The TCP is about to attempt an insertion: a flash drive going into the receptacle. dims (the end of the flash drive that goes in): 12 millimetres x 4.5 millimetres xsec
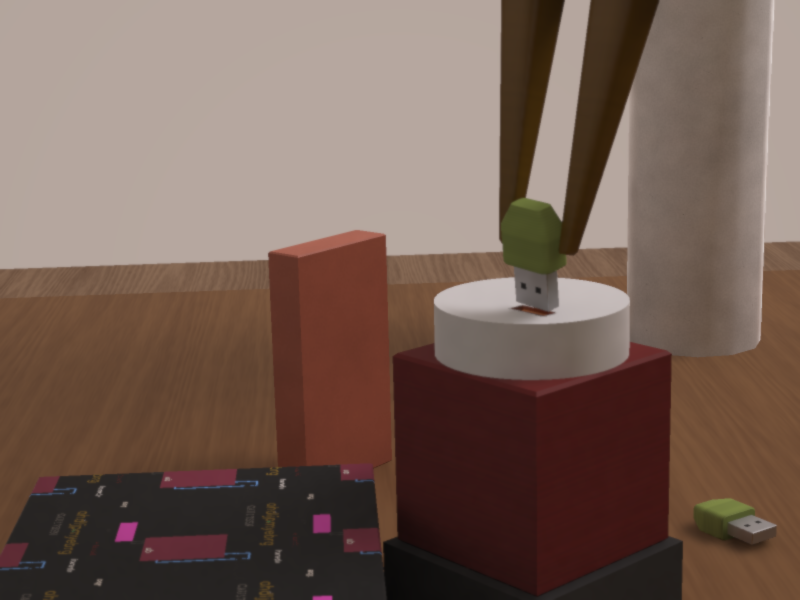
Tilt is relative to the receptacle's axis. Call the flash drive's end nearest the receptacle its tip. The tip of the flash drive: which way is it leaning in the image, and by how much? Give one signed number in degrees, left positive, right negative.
-3°

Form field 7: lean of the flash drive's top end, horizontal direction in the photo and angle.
Left, 3°

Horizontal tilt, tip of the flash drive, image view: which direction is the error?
Right

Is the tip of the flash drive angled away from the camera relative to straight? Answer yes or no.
yes

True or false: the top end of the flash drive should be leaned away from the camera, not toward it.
True

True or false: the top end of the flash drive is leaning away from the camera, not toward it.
False

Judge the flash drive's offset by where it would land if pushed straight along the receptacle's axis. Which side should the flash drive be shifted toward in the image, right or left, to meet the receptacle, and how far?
Left, 1 mm

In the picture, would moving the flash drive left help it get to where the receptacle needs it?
Yes
